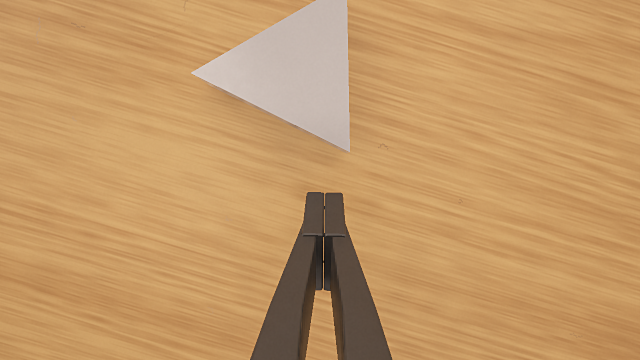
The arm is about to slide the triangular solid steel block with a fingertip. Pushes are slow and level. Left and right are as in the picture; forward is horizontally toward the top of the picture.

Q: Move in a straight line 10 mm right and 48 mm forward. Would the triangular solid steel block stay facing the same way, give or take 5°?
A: No

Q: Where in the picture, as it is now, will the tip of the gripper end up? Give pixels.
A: [346, 112]

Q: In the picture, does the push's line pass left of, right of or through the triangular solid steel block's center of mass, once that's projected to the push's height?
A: Right of it

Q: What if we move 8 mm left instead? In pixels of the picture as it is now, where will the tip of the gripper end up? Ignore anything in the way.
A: [306, 217]
